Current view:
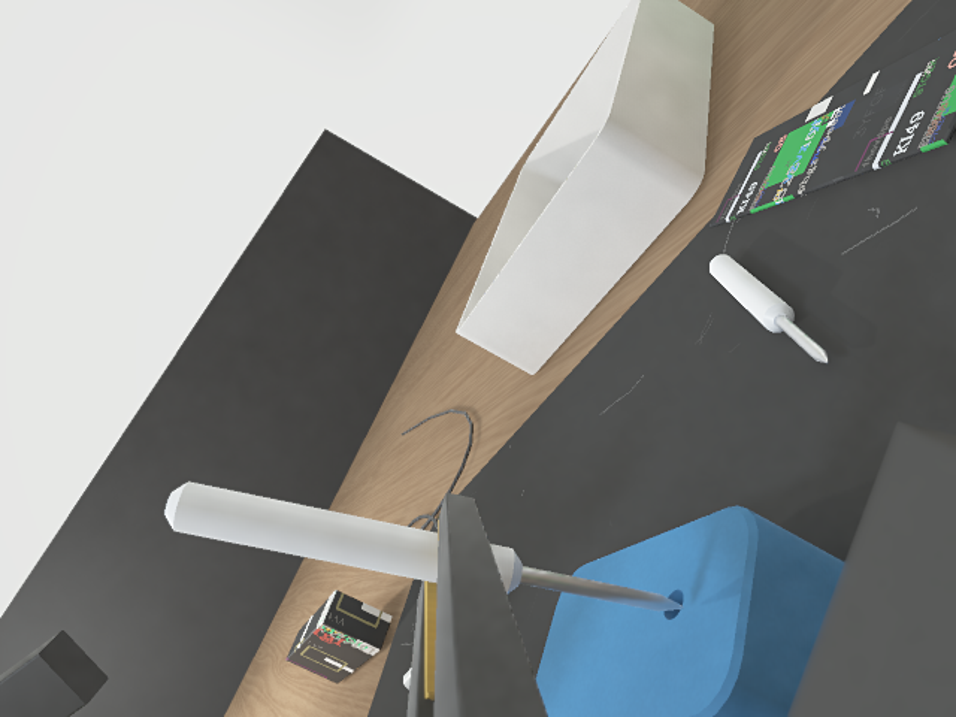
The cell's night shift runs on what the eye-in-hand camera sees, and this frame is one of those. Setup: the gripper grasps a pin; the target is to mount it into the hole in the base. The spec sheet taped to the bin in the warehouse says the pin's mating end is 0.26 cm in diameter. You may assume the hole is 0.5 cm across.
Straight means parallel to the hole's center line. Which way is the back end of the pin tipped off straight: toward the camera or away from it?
The back end is tipped away from the camera.
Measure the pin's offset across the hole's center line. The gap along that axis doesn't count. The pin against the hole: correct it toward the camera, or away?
away
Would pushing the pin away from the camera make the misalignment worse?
No
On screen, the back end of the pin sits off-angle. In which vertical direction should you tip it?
Up
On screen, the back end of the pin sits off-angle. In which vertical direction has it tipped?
Down
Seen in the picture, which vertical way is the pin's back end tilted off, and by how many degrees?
Down, 15.0°
